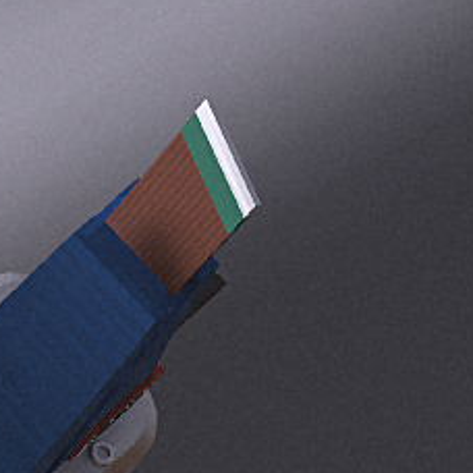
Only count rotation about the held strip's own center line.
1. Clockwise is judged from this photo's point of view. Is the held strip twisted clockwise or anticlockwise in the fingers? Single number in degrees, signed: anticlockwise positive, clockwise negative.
-22
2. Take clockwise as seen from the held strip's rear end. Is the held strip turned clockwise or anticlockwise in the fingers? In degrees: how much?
22 deg anticlockwise
